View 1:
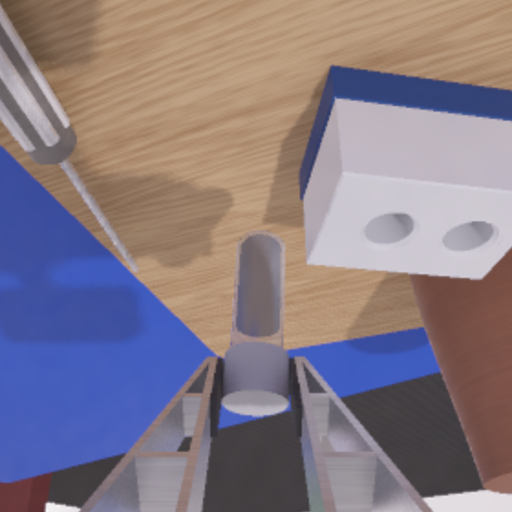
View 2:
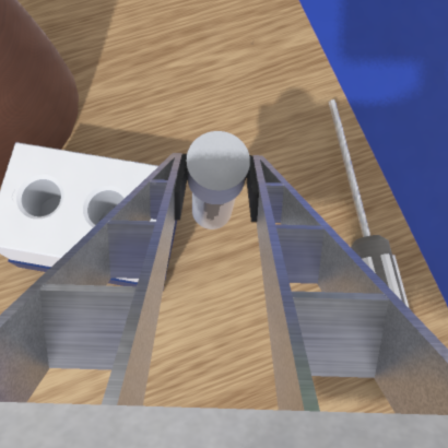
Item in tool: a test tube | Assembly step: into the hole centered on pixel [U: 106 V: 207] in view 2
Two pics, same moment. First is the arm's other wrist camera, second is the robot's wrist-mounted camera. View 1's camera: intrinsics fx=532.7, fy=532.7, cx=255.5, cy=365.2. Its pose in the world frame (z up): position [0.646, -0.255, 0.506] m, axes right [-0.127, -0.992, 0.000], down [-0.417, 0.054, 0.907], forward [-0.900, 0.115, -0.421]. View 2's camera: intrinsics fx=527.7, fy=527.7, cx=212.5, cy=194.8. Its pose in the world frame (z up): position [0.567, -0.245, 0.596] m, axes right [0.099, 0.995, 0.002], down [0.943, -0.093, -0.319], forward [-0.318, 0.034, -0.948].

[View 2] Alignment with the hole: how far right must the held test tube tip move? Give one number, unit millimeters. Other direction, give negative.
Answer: -39
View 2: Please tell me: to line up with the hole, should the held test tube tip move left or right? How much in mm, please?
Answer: left, 39 mm
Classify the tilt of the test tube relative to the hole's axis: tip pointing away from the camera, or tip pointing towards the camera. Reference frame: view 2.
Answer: away
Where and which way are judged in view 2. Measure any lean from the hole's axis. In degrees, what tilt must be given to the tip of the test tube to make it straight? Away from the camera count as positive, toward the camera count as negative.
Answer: -2°
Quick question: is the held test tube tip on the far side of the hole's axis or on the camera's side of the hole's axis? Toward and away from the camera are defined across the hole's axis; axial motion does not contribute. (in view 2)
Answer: camera's side
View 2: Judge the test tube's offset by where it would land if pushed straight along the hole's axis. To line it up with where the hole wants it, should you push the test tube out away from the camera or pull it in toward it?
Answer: Push out
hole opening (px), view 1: (389, 232)
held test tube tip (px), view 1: (260, 244)
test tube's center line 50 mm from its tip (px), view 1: (255, 385)
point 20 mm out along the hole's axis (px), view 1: (396, 283)
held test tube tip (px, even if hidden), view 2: (211, 210)
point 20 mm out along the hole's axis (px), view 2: (96, 191)
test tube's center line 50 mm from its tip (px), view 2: (217, 166)
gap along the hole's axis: 6 mm
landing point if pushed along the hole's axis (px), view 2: (211, 215)
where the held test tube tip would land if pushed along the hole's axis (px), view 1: (260, 228)
